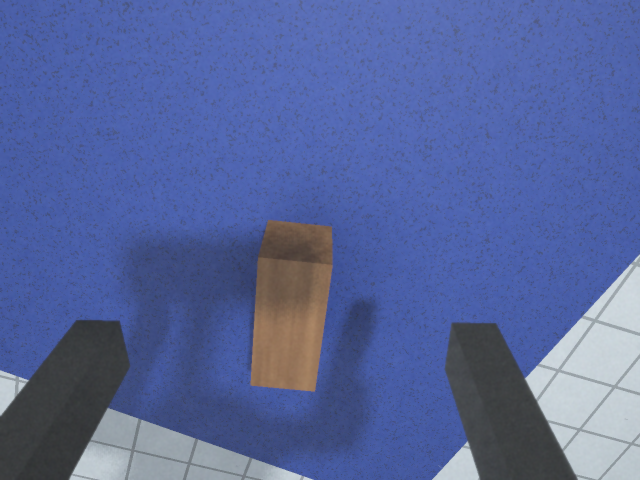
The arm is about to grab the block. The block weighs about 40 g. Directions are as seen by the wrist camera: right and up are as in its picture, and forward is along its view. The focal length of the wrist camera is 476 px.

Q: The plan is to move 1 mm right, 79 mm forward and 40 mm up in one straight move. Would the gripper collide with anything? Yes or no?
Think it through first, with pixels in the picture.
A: Path of the gripper's tip: [286, 342] to [302, 206]
Height above the table: 100 mm to 11 mm
Nothing is in the way.
Answer: No
